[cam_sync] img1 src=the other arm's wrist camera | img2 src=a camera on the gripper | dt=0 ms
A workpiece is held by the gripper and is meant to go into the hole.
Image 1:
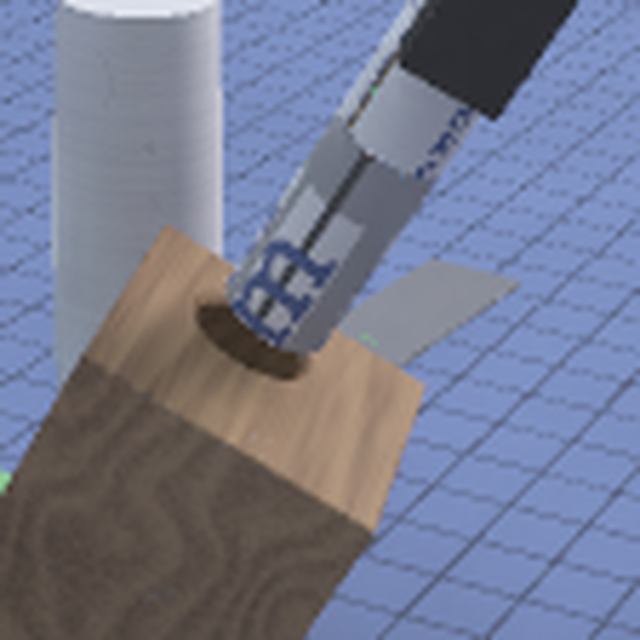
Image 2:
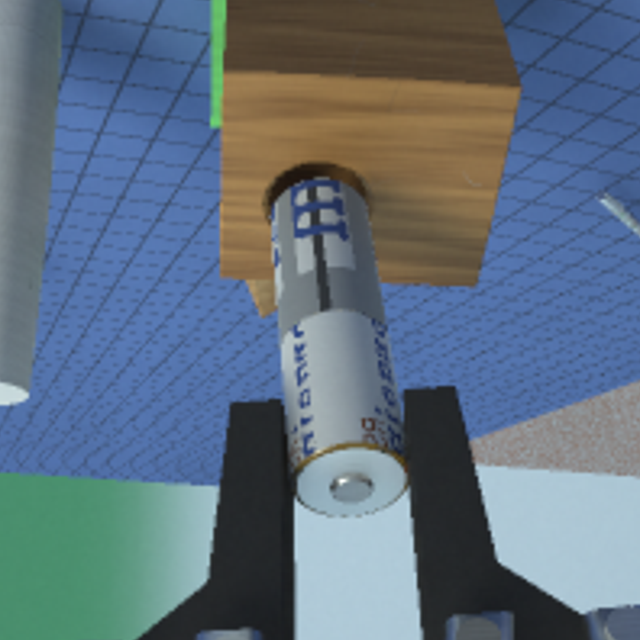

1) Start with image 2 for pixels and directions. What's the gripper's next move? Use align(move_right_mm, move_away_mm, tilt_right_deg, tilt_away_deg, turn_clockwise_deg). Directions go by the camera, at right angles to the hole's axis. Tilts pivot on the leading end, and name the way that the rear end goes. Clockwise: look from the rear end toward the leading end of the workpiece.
align(0.0, 1.0, -3, 1, 0)
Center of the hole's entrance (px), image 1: (252, 335)
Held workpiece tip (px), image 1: (274, 315)
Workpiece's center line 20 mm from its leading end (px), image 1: (357, 190)
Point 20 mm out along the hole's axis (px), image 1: (332, 206)
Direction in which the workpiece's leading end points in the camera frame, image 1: [-0.50, 0.67, 0.54]
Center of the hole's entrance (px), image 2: (318, 204)
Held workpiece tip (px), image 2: (319, 215)
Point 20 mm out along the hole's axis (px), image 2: (323, 296)
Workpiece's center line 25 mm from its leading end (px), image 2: (333, 333)
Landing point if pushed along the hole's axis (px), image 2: (318, 199)
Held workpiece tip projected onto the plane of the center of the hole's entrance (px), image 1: (259, 339)
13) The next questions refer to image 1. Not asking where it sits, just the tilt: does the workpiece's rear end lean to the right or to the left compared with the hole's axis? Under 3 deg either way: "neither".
neither
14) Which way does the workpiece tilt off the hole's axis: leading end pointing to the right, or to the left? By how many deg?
2 deg left
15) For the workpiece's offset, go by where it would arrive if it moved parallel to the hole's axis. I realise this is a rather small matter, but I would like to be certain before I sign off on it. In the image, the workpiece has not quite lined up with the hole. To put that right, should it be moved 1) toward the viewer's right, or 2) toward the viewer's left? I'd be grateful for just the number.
2
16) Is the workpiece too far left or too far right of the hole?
right
